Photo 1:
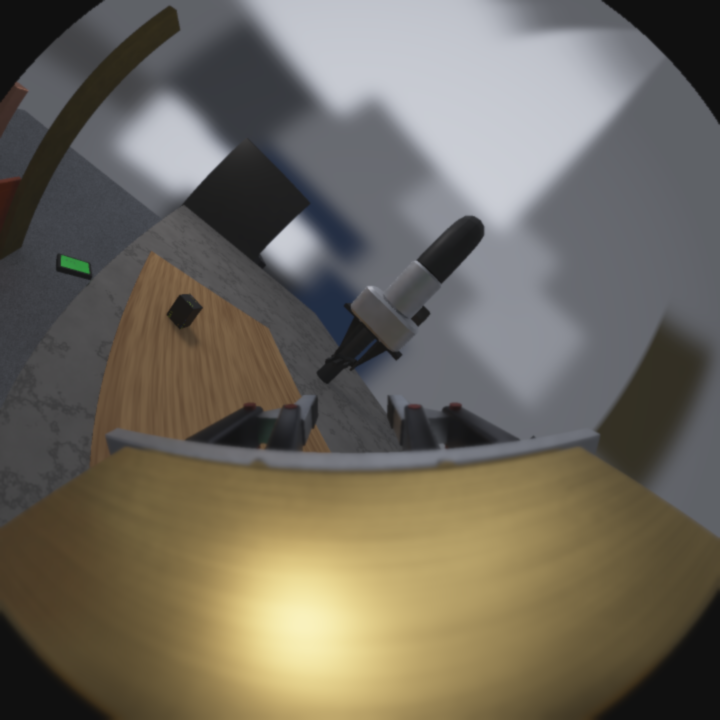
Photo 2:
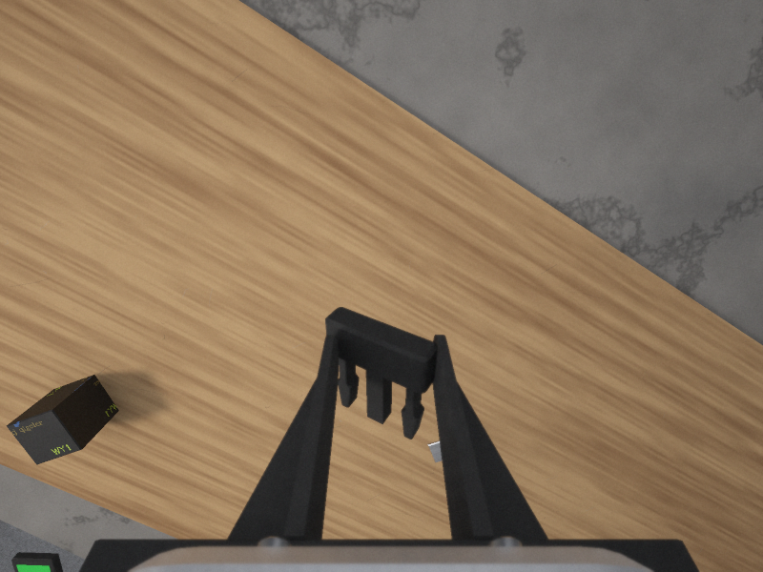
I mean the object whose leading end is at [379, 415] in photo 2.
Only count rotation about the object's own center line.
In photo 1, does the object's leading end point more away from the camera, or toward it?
Toward

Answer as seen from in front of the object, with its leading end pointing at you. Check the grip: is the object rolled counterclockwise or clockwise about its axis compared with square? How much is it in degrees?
31° counterclockwise
